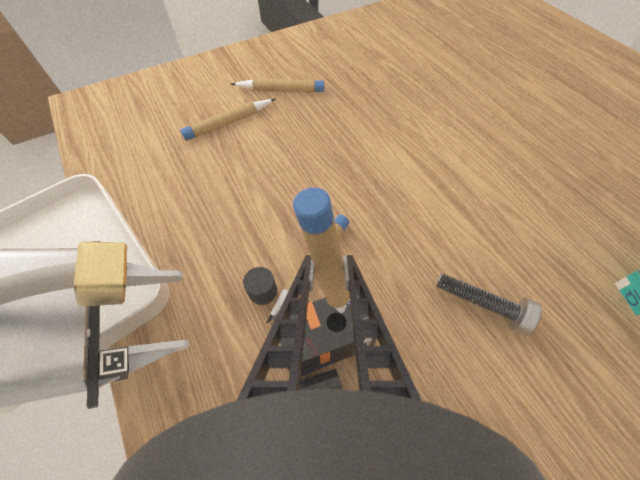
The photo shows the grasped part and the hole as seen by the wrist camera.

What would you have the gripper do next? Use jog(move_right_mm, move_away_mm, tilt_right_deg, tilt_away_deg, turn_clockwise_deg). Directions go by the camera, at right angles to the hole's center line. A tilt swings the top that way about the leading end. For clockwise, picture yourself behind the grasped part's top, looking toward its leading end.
jog(-4.0, -0.6, 7, 1, 0)
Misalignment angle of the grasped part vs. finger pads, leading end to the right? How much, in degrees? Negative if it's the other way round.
7.3
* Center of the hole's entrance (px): (336, 322)
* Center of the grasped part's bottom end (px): (342, 313)
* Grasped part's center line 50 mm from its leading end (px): (334, 284)
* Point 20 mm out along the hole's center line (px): (336, 312)
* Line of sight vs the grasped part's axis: 19.7 deg
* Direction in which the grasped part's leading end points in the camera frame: [0.13, 0.51, 0.85]
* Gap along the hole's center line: 18 mm
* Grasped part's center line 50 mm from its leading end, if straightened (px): (345, 283)
